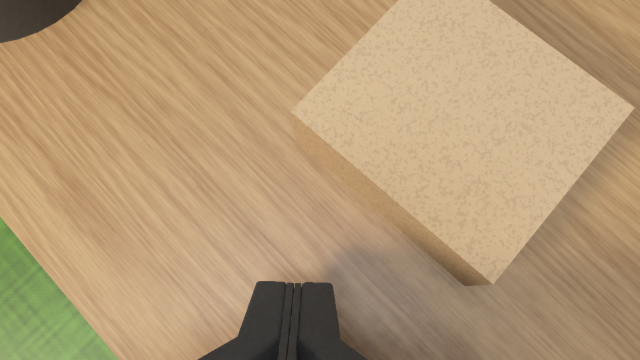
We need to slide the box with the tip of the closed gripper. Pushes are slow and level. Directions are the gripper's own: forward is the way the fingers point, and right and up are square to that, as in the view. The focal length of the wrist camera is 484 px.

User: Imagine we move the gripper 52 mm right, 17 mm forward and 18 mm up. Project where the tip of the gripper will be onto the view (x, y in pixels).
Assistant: (479, 217)

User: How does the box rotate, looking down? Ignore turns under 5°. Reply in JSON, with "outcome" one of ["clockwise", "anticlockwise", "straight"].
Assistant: {"outcome": "anticlockwise"}

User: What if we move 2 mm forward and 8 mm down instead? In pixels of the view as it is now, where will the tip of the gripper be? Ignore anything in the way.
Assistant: (295, 316)

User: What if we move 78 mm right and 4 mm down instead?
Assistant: (575, 320)
